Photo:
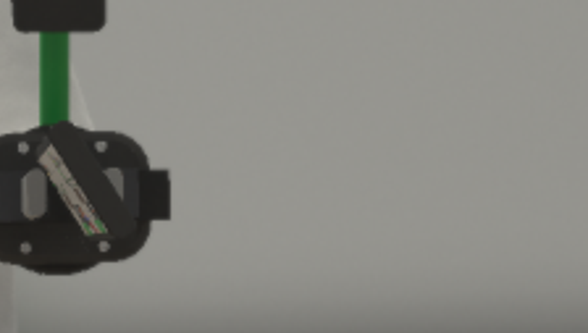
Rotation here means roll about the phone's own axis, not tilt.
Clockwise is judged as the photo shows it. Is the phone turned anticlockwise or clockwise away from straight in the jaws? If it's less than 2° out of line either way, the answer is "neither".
Anticlockwise

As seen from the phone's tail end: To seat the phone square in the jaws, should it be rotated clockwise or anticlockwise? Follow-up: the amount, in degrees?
Anticlockwise, 31°

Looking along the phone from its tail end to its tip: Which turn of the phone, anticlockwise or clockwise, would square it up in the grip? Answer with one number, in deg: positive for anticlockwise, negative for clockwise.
31

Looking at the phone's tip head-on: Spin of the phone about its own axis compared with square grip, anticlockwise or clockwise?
Anticlockwise
